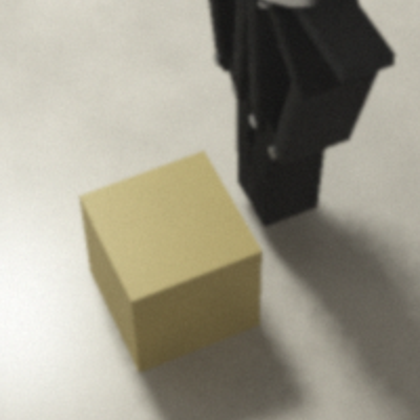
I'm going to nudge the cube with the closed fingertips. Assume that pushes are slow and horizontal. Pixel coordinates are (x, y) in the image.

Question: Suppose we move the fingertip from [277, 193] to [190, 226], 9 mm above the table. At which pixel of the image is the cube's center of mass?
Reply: [171, 261]

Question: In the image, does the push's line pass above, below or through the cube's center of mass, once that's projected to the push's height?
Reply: Above it

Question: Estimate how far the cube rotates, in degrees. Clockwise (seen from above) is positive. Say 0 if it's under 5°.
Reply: -12
